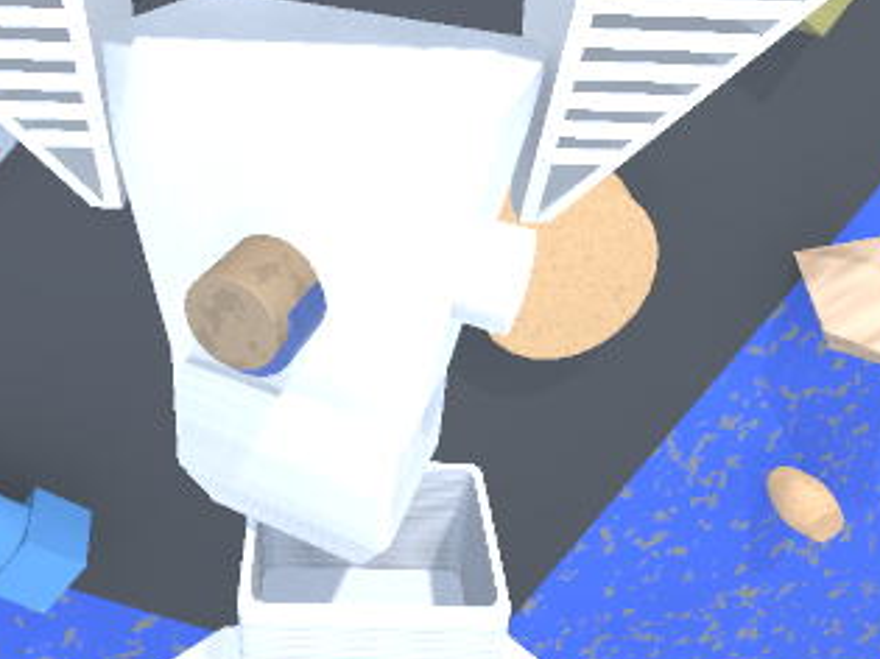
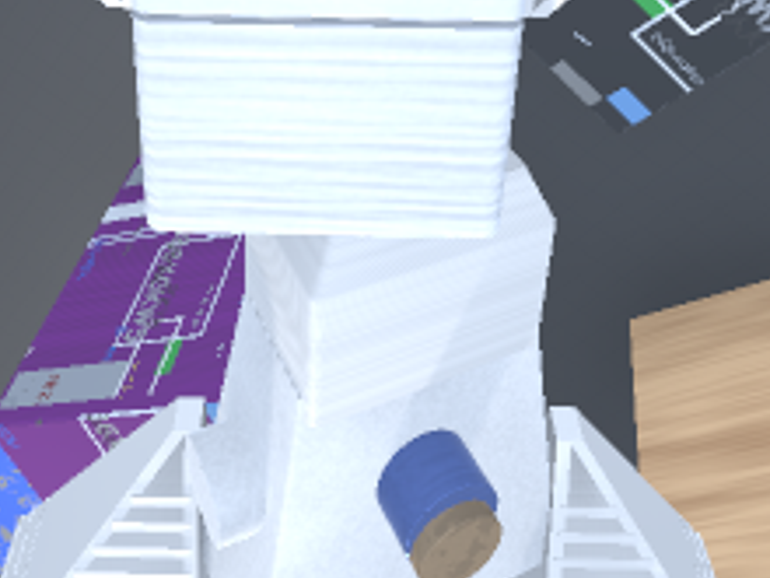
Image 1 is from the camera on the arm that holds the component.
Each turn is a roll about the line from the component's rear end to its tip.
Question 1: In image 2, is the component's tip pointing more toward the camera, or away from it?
Toward

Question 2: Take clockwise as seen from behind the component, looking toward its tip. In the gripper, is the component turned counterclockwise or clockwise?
Clockwise
